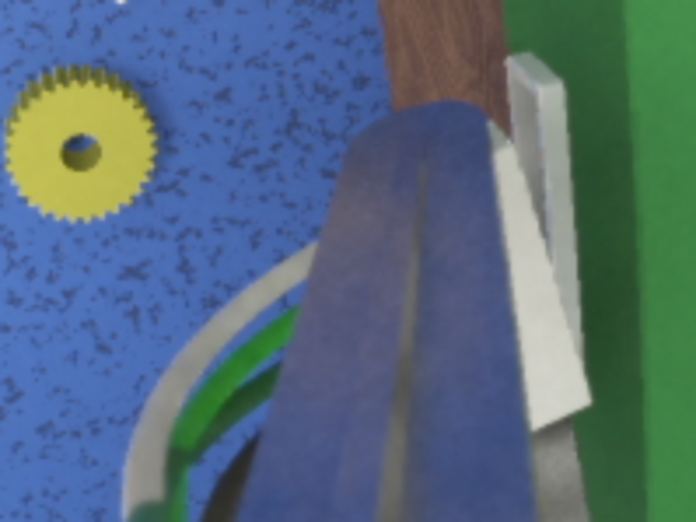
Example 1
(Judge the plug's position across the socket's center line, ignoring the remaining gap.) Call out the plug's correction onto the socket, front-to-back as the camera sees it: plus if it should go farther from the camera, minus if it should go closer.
+12 mm
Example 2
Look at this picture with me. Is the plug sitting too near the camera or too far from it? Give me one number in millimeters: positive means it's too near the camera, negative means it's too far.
+12 mm
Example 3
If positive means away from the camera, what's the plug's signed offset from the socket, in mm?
-12 mm
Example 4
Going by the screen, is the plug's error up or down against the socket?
The error is down on the screen.
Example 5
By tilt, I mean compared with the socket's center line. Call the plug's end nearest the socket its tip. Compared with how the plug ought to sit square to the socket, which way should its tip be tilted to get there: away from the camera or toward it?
Away from the camera
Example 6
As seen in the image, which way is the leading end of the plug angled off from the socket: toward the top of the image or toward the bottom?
top
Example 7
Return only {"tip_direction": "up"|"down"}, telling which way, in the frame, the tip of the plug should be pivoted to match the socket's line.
{"tip_direction": "down"}
